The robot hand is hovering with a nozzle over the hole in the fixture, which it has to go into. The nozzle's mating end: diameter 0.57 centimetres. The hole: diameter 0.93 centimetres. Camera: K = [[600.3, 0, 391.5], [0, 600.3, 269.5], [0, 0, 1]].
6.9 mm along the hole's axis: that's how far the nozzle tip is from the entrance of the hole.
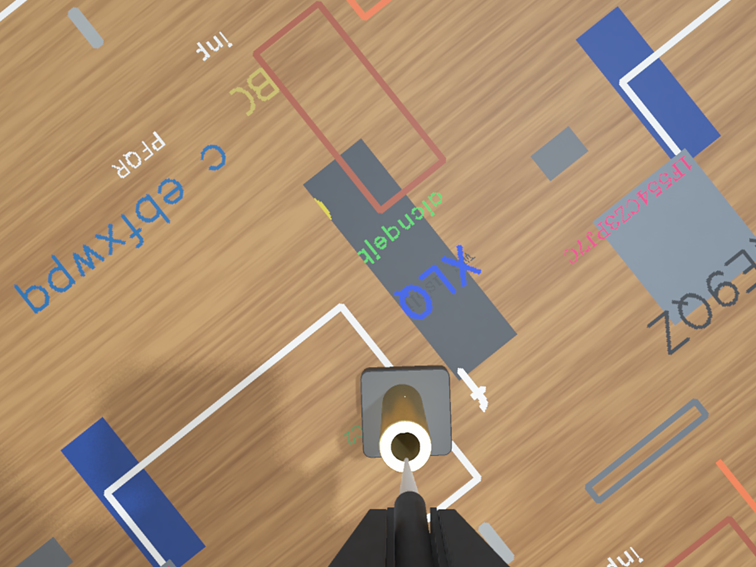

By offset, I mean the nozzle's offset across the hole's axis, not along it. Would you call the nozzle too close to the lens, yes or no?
No

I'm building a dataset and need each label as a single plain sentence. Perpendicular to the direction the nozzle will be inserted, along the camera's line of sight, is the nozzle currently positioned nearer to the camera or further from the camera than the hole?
It is positioned further from the camera.
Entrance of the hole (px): (405, 446)
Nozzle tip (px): (406, 459)
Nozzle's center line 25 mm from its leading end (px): (408, 491)
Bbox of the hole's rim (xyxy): [390, 431, 420, 462]
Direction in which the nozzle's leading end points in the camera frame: [0.00, 0.00, 1.00]
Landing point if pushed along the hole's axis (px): (405, 452)
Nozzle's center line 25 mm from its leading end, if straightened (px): (408, 491)
